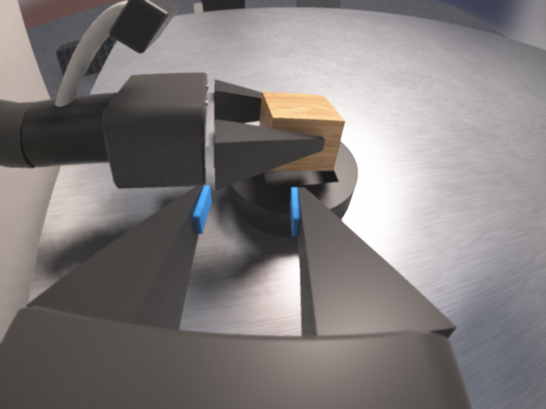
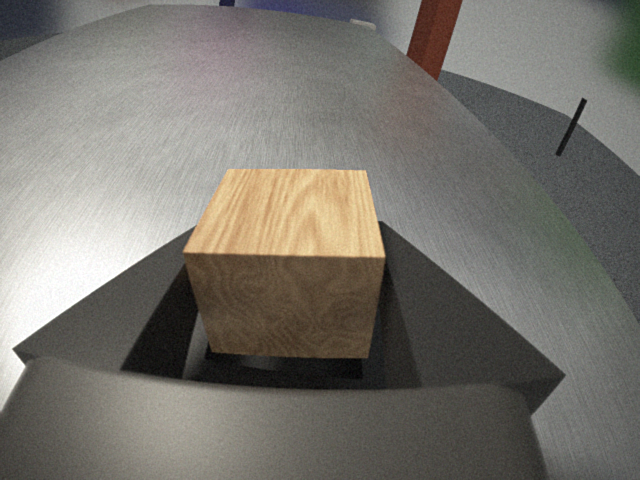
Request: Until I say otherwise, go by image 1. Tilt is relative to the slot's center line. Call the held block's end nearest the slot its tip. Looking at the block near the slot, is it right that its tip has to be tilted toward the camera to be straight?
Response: No
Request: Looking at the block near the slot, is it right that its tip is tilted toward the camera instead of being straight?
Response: Yes
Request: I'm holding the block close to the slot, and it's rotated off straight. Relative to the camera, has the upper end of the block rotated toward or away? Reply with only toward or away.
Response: away
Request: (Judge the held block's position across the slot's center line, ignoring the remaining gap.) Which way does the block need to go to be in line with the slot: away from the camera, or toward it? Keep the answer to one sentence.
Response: It needs to go away from the camera.
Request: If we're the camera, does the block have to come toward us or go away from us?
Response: away from us
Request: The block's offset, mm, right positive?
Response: -3 mm
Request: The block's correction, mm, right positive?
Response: 3 mm
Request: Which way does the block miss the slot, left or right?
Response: left
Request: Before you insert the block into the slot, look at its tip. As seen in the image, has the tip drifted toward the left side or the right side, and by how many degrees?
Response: The left side, 3 degrees
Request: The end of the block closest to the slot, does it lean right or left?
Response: It leans left.
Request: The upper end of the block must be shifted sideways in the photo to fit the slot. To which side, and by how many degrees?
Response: Left, 3°
